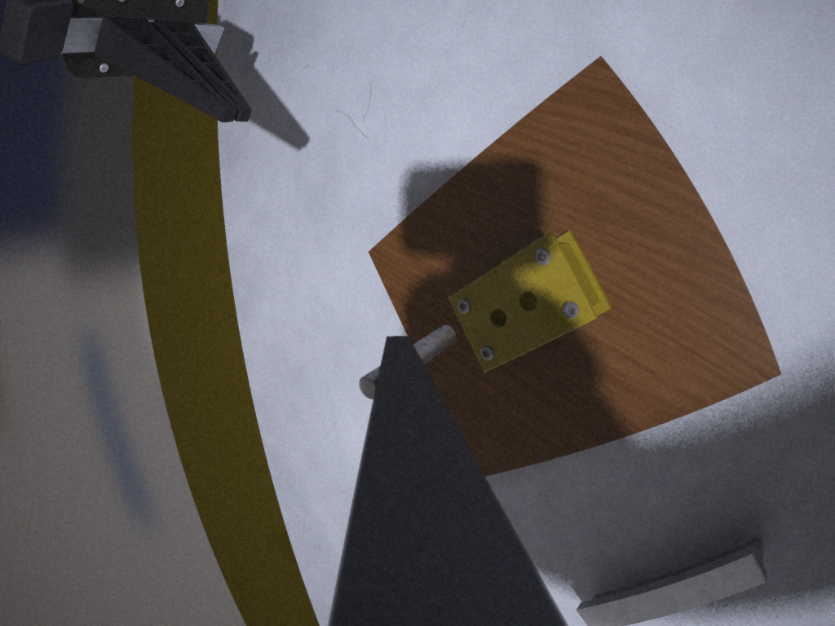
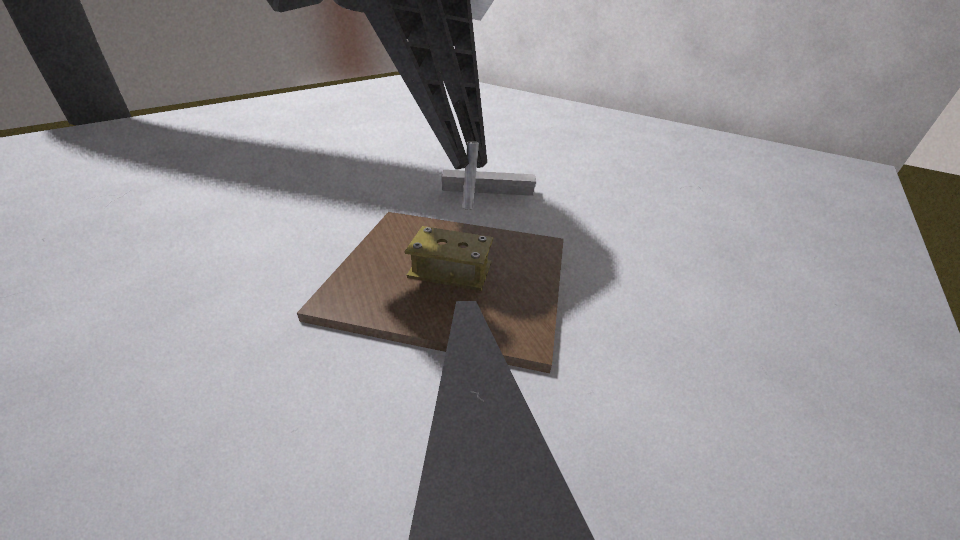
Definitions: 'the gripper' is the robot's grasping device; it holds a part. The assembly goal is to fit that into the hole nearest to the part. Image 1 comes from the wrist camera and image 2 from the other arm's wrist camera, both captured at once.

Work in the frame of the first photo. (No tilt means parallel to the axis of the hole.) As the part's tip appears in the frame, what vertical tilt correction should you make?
Tip tilted down
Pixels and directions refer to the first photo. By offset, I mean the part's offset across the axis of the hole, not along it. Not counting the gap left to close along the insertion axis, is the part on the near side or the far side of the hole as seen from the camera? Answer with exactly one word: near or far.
far
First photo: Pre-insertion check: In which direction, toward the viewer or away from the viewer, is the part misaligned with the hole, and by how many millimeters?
Away from the viewer, 2.3 mm
